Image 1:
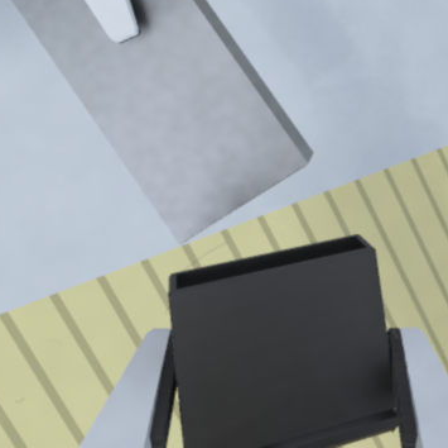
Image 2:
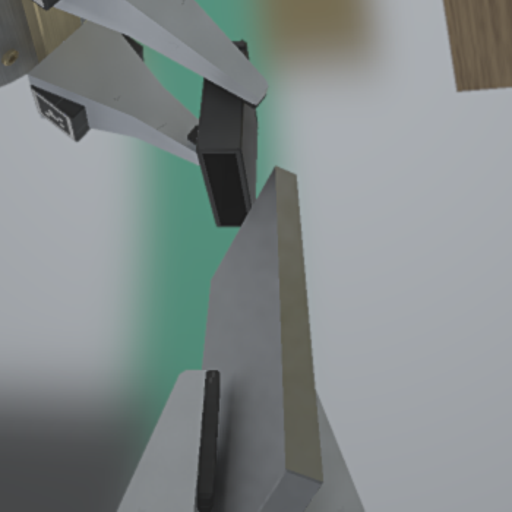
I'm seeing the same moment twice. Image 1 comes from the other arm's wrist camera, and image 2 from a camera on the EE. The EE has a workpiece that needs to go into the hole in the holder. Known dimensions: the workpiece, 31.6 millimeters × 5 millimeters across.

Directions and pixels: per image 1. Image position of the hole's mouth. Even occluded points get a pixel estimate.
(272, 260)
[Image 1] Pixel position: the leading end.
(246, 199)
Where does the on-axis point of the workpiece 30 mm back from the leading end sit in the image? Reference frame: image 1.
(156, 70)
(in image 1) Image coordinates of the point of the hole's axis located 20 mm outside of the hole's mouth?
(258, 146)
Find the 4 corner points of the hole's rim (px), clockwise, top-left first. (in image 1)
(175, 274), (355, 236), (367, 247), (175, 289)
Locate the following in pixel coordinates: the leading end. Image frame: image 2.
(252, 228)
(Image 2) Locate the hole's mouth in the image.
(227, 192)
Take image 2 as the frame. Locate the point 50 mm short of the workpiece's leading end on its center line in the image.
(247, 456)
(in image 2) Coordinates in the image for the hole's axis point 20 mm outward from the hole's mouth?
(221, 283)
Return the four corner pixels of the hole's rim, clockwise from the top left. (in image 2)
(202, 153), (235, 153), (249, 225), (220, 225)
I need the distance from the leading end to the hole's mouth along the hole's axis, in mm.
9.7 mm
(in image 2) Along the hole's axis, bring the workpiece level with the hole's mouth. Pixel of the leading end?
(254, 186)
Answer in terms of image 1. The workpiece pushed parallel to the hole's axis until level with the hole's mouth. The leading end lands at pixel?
(252, 252)
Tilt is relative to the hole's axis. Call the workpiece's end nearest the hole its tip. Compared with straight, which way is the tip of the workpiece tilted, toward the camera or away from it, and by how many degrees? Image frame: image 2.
Away from the camera, 28°
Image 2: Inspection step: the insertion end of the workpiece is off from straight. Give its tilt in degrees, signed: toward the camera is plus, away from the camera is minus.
-28°
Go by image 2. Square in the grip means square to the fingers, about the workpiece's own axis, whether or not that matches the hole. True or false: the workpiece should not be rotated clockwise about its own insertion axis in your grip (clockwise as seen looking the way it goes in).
True
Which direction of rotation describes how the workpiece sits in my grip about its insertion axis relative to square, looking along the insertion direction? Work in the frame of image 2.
Clockwise
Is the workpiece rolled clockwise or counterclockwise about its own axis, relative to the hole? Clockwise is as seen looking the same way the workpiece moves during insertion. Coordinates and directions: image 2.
clockwise
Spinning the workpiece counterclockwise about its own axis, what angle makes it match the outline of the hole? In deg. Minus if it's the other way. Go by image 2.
+30
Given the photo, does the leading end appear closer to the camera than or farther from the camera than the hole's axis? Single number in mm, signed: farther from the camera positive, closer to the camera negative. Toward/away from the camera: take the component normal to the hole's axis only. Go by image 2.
-3.5
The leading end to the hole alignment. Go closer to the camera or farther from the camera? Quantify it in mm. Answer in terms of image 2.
farther, 3.5 mm
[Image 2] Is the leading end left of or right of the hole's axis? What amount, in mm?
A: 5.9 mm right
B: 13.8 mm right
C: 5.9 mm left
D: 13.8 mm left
A
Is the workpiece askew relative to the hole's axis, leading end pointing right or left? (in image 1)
right
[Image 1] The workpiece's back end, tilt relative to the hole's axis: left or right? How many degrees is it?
left, 28 degrees
